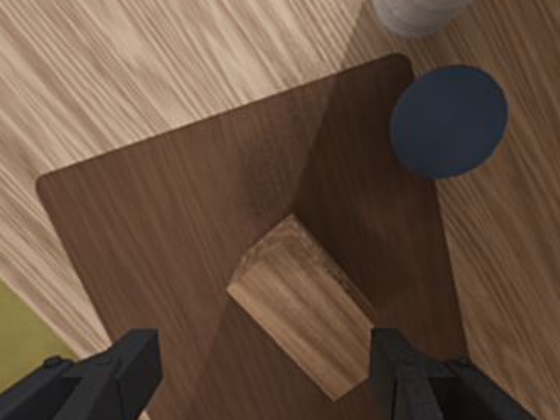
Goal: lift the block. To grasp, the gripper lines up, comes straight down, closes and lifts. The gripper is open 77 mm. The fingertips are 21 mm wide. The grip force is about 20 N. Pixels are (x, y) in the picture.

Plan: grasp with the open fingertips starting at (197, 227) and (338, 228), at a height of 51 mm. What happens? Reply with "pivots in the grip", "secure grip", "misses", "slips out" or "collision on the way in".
slips out
